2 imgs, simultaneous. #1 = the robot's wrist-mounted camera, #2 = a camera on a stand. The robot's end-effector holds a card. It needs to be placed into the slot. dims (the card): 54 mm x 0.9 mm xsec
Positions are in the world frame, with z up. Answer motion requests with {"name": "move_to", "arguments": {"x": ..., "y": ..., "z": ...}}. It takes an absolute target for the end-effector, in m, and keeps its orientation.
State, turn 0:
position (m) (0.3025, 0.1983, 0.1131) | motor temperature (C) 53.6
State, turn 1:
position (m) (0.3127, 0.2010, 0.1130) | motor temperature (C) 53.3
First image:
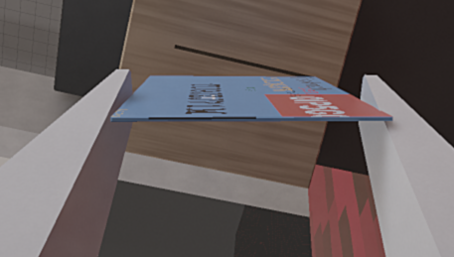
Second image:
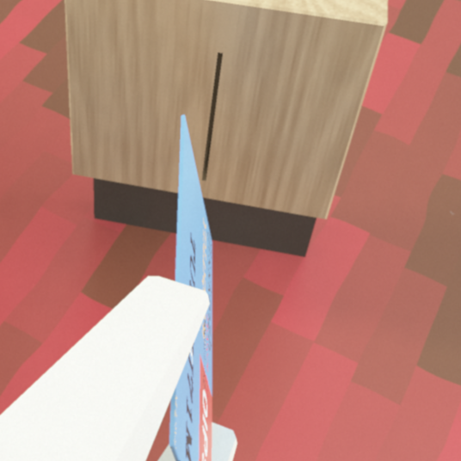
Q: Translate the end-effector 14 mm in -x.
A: {"name": "move_to", "arguments": {"x": 0.2987, "y": 0.2010, "z": 0.1130}}
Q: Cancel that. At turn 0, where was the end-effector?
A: (0.3025, 0.1983, 0.1131)
